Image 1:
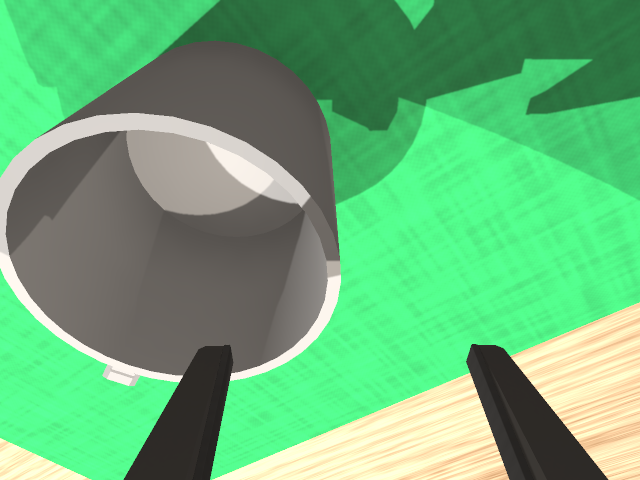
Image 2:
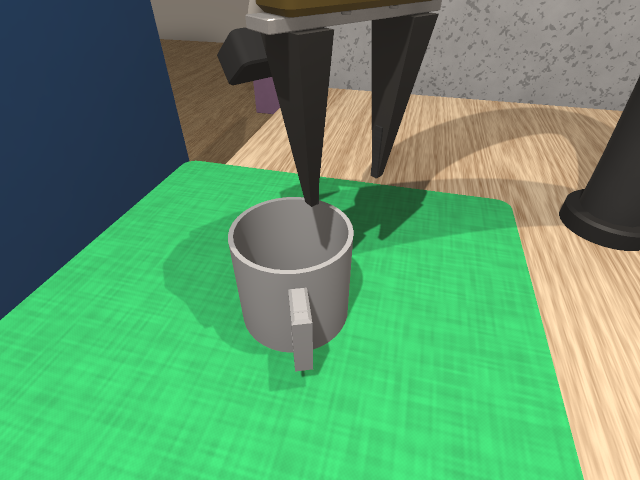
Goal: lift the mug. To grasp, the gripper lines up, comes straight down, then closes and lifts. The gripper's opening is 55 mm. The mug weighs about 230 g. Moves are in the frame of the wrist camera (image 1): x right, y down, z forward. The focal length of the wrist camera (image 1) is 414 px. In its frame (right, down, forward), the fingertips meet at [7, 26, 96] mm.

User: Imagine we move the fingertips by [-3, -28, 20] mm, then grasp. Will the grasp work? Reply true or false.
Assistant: true
